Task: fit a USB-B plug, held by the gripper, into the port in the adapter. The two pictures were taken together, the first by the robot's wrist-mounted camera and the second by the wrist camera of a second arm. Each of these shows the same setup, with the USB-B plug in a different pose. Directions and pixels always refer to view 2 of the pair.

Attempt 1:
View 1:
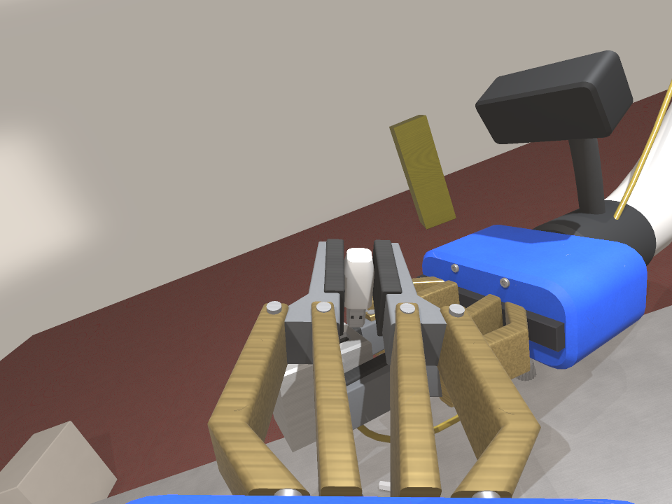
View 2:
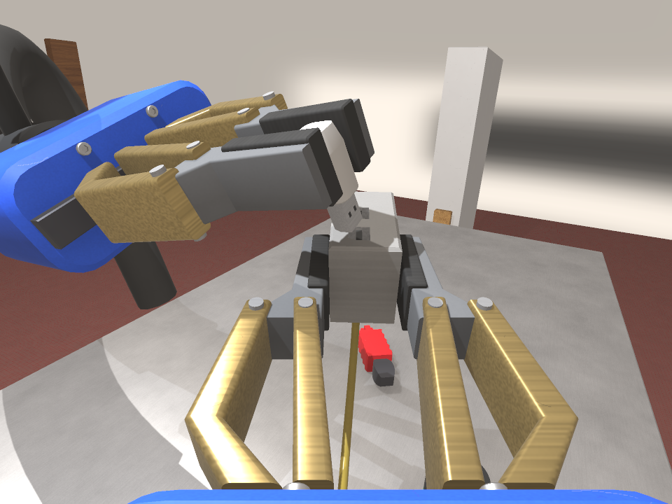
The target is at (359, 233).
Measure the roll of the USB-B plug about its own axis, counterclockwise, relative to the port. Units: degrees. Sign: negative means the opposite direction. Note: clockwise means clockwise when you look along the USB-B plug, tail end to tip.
-27.5
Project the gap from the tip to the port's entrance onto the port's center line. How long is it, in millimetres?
7.3 mm

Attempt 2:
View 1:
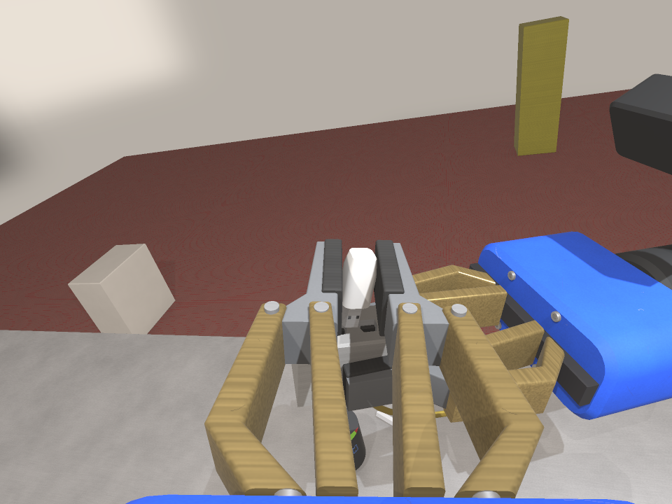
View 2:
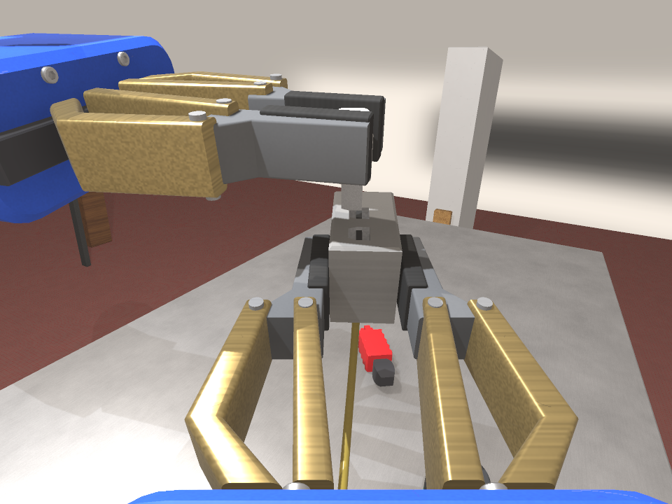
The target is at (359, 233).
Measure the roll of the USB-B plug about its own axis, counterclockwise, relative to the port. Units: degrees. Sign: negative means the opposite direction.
1.5
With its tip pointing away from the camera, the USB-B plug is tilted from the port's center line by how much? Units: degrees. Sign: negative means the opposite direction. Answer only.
5.0
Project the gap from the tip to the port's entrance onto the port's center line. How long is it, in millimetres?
6.0 mm

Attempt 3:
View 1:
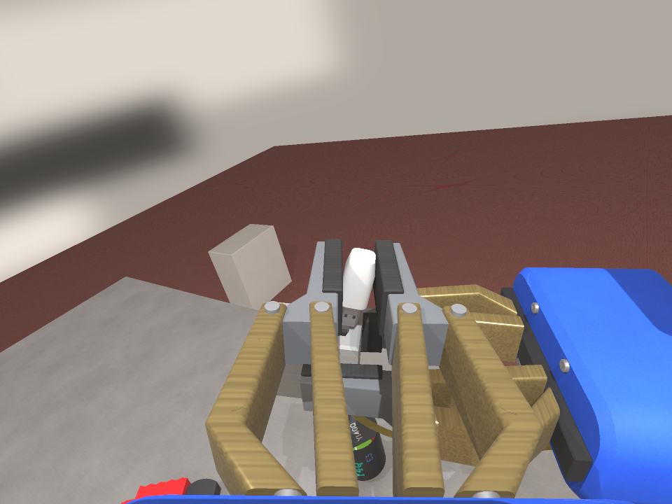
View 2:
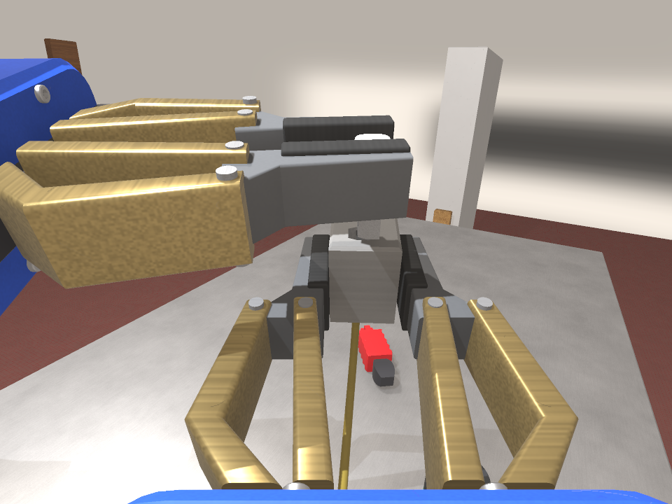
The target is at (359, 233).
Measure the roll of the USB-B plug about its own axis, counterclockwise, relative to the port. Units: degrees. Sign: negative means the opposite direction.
1.9
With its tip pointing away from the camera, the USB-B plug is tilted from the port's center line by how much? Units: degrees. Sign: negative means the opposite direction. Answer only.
8.1
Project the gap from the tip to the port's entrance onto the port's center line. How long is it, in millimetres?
2.8 mm

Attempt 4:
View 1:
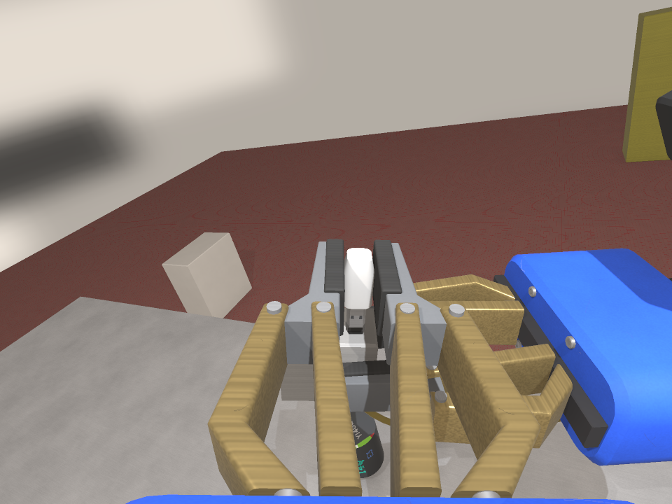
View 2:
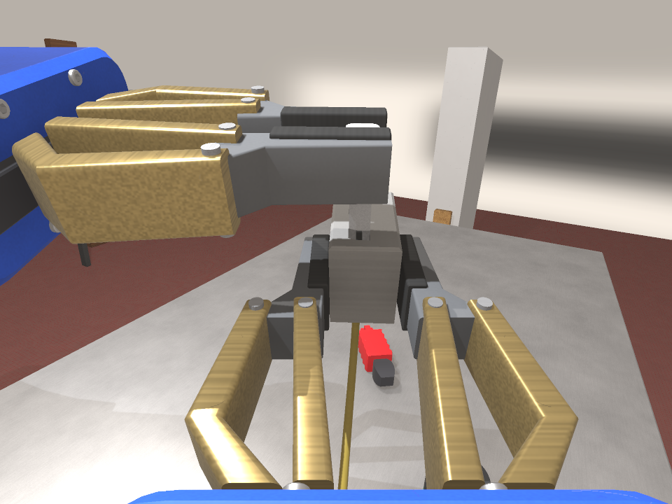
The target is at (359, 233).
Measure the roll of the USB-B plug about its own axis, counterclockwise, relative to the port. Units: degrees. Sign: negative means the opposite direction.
0.0
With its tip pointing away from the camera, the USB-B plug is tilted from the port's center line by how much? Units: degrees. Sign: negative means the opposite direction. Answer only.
0.0
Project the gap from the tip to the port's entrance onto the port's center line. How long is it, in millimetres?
3.6 mm
